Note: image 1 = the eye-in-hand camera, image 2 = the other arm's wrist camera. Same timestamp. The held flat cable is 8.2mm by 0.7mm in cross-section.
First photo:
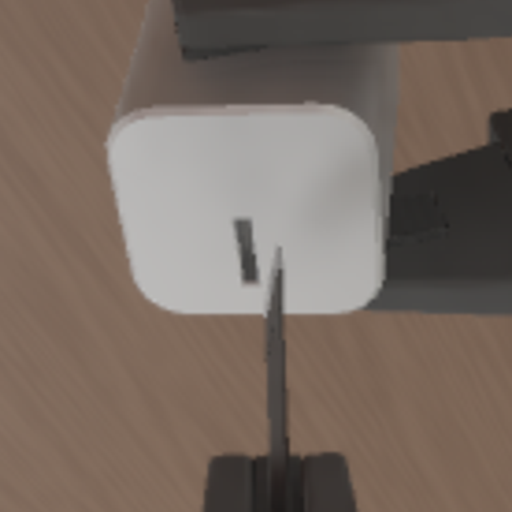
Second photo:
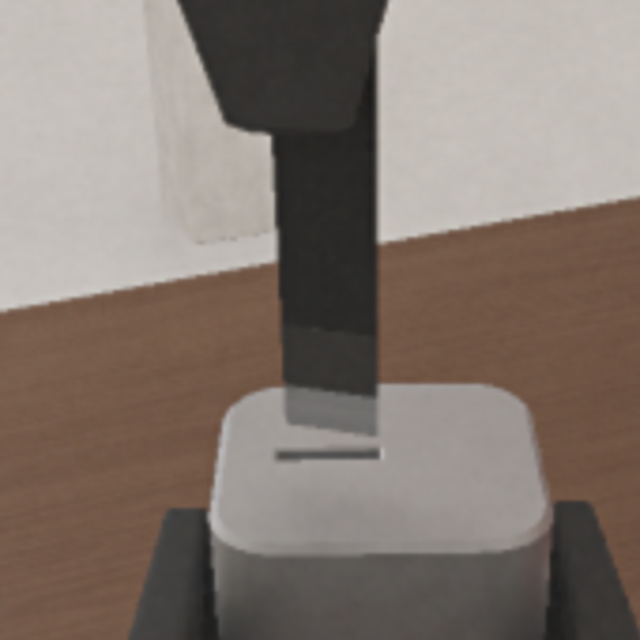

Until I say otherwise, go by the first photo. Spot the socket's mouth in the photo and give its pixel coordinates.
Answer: (246, 252)

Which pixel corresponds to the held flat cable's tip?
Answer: (272, 274)

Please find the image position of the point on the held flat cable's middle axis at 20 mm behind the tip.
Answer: (276, 400)

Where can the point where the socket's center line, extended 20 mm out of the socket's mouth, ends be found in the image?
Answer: (224, 374)

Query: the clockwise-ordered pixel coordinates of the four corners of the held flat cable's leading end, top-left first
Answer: (276, 245), (282, 246), (269, 302), (263, 301)

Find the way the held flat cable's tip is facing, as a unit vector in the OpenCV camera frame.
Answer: [-0.02, -0.74, 0.67]

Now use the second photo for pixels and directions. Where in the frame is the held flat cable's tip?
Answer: (332, 428)

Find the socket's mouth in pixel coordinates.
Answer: (328, 453)

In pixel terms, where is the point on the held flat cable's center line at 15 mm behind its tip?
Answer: (327, 274)

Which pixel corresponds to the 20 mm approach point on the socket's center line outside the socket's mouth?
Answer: (322, 241)

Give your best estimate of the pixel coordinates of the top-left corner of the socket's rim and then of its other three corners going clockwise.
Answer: (277, 449), (379, 447), (380, 457), (276, 459)

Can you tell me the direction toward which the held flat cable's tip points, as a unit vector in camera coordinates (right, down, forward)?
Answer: [0.02, 0.76, 0.65]

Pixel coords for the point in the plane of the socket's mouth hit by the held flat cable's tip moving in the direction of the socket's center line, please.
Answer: (333, 473)

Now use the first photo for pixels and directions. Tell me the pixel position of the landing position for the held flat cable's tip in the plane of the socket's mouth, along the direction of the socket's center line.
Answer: (277, 248)

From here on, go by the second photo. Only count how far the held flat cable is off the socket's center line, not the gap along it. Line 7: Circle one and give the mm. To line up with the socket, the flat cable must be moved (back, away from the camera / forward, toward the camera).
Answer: Back, away from the camera, 3.6 mm

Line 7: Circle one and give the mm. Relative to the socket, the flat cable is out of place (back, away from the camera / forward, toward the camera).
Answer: Forward, toward the camera, 3.6 mm

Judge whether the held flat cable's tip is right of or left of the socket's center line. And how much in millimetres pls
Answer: 0.4 mm right

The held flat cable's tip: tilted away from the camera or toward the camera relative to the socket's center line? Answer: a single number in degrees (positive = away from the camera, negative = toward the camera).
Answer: 7

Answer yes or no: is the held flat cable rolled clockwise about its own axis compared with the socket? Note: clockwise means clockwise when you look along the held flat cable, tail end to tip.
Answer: yes

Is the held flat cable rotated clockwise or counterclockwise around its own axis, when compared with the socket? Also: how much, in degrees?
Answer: 16° clockwise

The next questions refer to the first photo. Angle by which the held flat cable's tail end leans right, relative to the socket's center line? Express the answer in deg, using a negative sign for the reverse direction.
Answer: 7
